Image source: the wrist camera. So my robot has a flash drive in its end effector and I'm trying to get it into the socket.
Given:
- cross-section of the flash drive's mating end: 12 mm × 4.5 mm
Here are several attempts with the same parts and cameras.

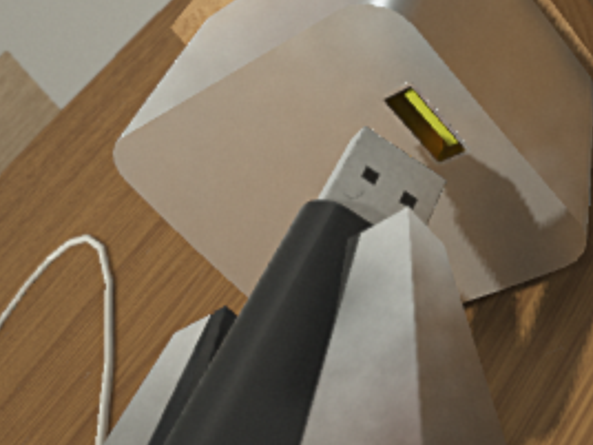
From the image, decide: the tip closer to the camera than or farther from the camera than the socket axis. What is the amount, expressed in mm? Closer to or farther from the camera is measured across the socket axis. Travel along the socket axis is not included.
Closer, 1.5 mm

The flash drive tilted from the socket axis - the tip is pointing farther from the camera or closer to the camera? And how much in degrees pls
Closer, 11 degrees

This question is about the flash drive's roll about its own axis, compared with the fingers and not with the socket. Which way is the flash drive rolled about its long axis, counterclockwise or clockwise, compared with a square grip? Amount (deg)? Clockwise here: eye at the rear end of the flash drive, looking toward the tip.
Counterclockwise, 21 degrees

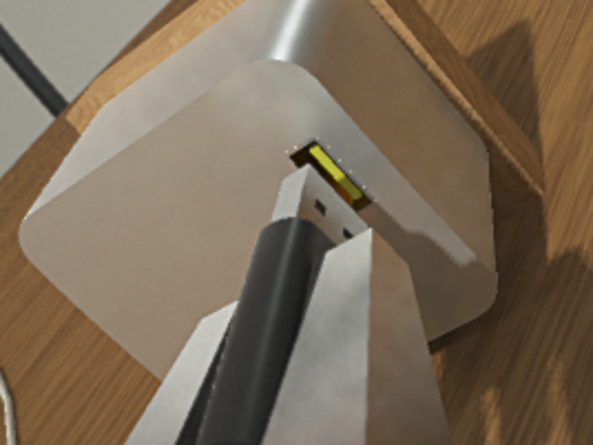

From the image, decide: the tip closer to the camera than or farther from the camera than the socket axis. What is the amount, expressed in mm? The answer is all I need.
0.0 mm

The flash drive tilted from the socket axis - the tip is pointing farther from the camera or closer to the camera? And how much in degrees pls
0 degrees

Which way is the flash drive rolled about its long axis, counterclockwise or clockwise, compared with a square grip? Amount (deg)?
0 degrees

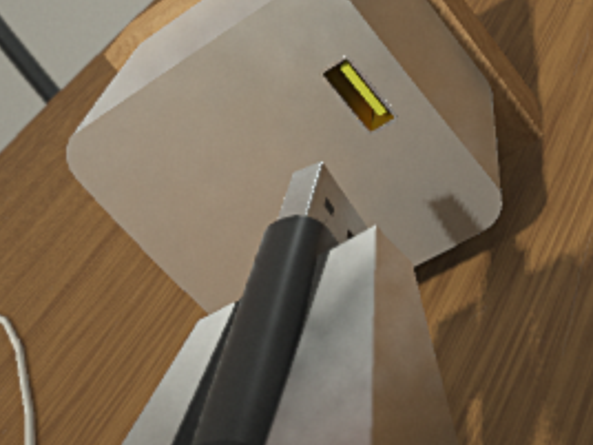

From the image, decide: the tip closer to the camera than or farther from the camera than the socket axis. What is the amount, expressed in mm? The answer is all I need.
Farther, 2.6 mm

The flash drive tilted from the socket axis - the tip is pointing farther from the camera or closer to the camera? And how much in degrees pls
Closer, 1 degree

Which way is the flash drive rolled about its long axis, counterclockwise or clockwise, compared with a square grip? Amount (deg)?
Clockwise, 9 degrees

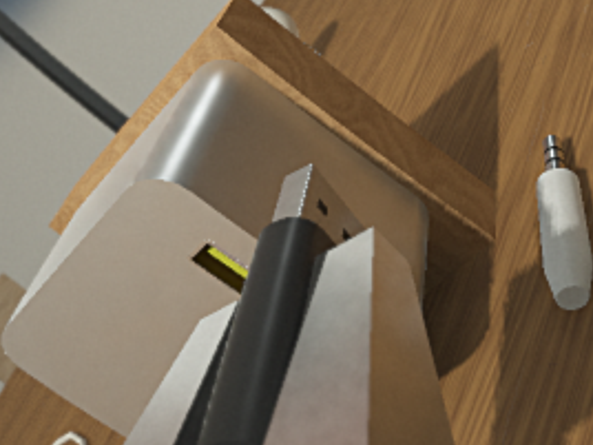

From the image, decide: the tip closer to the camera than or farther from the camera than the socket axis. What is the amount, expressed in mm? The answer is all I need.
Closer, 20.4 mm

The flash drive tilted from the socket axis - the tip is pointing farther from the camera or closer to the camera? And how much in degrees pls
Farther, 2 degrees

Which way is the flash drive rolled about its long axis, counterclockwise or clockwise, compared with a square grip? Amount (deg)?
Clockwise, 5 degrees

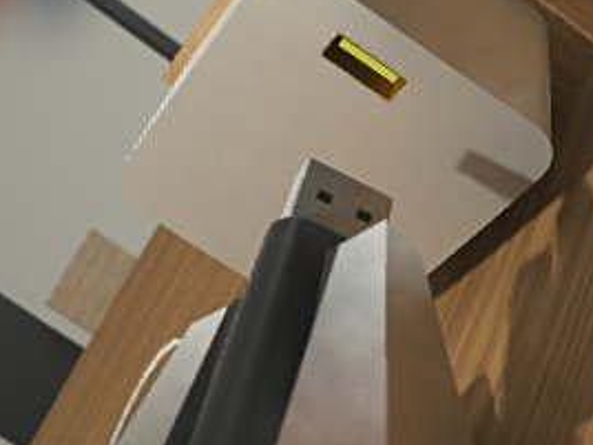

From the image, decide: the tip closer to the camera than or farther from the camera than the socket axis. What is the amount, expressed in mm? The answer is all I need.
Farther, 4.8 mm

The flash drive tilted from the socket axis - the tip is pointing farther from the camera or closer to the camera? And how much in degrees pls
0 degrees

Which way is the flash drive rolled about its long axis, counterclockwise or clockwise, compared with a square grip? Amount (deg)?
Counterclockwise, 24 degrees

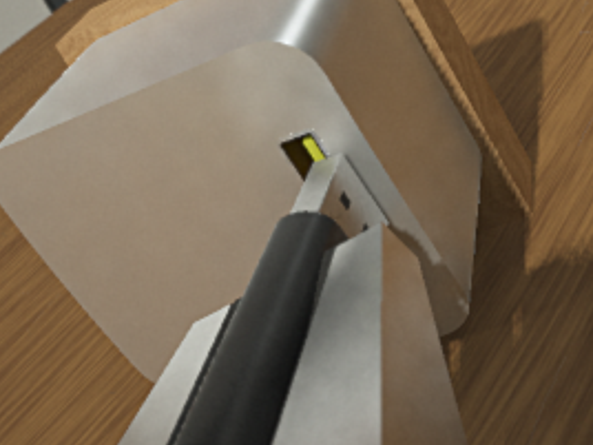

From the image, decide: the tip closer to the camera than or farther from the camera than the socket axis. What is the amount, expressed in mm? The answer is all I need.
Farther, 0.8 mm

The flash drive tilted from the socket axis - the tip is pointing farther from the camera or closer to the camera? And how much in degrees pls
Closer, 3 degrees

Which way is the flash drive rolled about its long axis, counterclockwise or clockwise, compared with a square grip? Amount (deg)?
Clockwise, 9 degrees

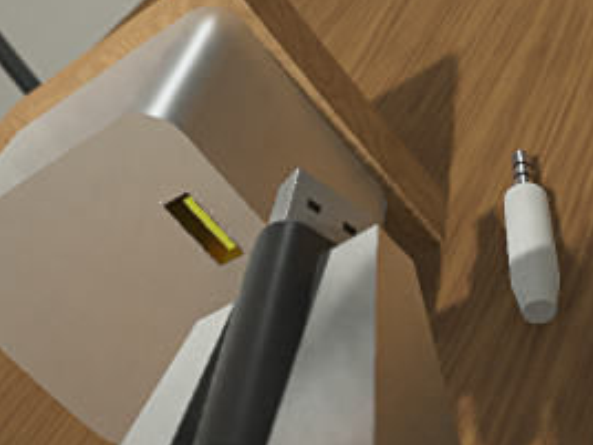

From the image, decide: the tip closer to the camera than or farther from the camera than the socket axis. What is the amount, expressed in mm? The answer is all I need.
Closer, 12.4 mm

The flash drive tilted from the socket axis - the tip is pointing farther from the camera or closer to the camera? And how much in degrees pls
0 degrees

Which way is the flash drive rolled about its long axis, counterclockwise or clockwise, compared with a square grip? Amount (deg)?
Counterclockwise, 15 degrees
